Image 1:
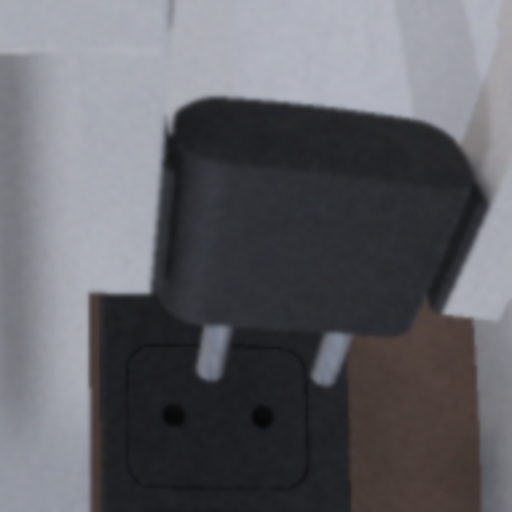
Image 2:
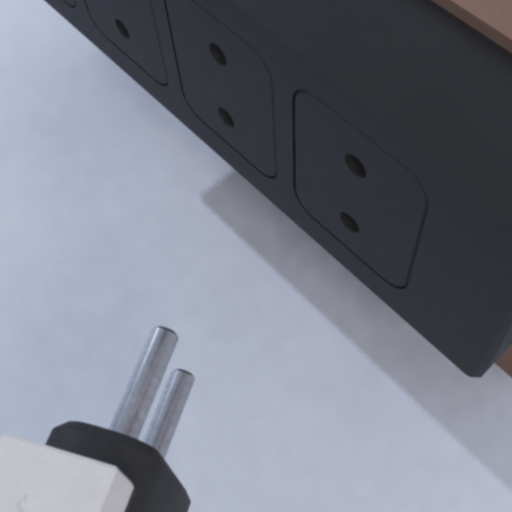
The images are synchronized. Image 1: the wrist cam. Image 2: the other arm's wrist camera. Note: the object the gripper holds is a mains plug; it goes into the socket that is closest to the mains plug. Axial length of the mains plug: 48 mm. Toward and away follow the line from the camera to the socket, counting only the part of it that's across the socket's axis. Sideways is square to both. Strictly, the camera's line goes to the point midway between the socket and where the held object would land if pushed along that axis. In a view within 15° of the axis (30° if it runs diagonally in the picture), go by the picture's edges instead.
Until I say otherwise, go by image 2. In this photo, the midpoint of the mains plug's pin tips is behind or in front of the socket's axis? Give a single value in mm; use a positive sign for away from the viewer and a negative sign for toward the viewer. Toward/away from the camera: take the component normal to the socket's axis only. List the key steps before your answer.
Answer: Image 2: tip at (175, 353), socket at (352, 196)
Image 1: tip at (267, 374), socket at (218, 415)
Let g be the gap along the axis, d the offset away from image 2's camera, and s the offset downward in image 2
s ≈ 1.0 mm
In image 2 it looks 38.2 mm out along the axis: 0.9 g + 0.43 d = 38.2
In image 1 it looks 1.3 mm across the axis (right is positive): 0.94 d - 0.34 s = 1.3
Solving: g = 41.6 mm, d = 1.7 mm
Answer: 1.7

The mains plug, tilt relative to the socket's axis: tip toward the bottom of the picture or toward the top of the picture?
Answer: Up

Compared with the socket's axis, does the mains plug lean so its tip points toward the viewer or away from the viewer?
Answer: Away

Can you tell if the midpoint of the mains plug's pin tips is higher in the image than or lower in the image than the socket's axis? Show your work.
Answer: Tip at (175, 353), socket at (352, 196)
Gap along the axis ≈ 41.5 mm
Pushed straight in, it lands at (352, 202)
Its miss has a component of 5.3 px toward the bottom of the picture
Scale that way ≈ 5.43 px/mm
Offset = 5.3 / 5.43 = 1.0 mm
Answer: Lower
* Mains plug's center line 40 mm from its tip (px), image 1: (319, 177)
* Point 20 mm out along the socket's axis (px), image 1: (234, 398)
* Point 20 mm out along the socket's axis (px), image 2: (272, 263)
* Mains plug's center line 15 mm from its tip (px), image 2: (138, 445)
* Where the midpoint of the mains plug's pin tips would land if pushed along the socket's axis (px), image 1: (228, 414)

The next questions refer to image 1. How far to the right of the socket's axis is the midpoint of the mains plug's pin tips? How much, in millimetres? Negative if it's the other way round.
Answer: 2.0

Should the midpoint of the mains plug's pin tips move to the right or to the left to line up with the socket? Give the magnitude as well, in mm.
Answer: Left, 2.0 mm
